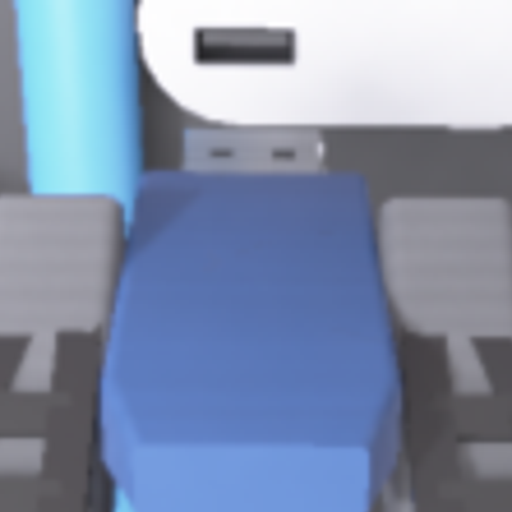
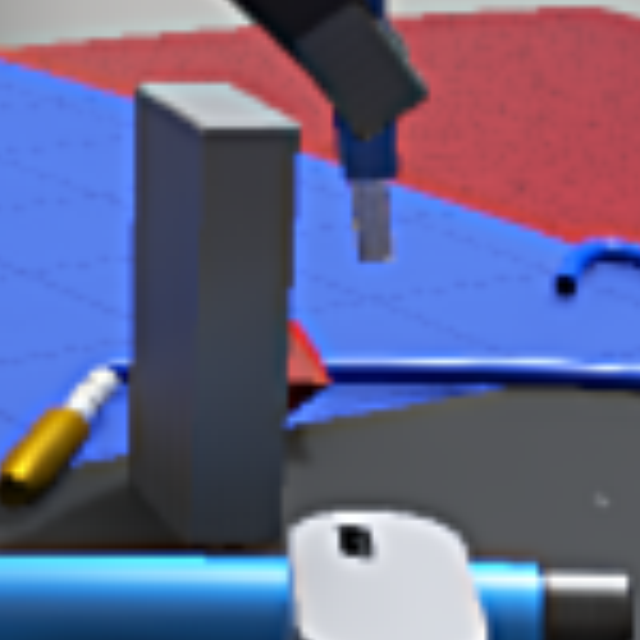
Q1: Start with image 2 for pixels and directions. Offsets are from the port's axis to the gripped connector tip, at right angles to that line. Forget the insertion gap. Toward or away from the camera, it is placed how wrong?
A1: Too much toward the camera
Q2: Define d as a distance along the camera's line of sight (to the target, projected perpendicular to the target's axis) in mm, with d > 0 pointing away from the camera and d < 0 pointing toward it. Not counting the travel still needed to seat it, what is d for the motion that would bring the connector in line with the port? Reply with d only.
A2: 1.6
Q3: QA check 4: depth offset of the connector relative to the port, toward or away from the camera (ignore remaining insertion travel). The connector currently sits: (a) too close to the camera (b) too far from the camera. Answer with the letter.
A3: a
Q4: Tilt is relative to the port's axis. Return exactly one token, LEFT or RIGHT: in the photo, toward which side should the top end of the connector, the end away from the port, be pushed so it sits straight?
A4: RIGHT
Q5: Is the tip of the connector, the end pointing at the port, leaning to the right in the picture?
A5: Yes
